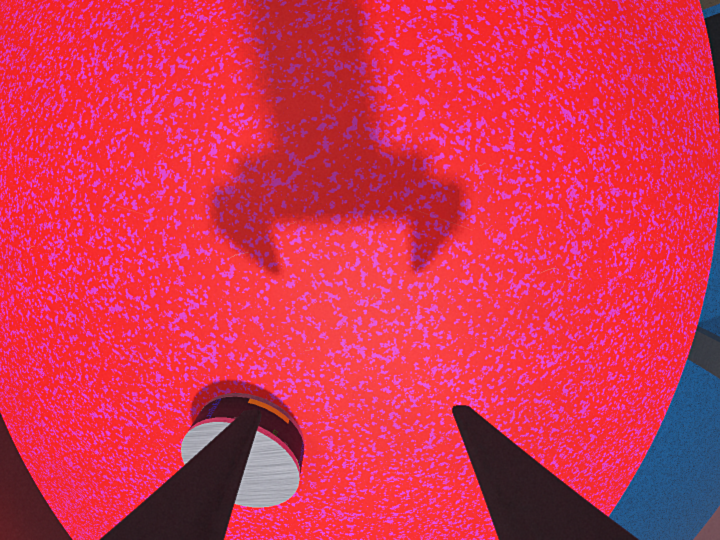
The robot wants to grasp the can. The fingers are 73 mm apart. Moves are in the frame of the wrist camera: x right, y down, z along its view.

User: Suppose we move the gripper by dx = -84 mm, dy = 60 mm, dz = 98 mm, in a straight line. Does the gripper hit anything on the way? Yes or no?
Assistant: Yes

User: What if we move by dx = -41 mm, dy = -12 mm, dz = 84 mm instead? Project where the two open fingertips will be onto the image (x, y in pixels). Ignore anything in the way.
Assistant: [234, 338] and [350, 338]

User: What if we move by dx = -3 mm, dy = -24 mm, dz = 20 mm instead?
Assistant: [264, 341] and [436, 338]

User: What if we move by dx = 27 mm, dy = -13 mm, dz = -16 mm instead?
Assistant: [327, 401] and [538, 385]

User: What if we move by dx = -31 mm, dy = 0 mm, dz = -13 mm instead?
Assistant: [175, 417] and [373, 427]

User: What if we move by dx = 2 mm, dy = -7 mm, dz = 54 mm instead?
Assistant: [292, 360] and [431, 357]

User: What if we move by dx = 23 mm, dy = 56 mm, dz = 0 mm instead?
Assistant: [324, 526] and [487, 512]

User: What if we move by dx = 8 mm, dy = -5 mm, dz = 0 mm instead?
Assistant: [279, 402] and [472, 395]
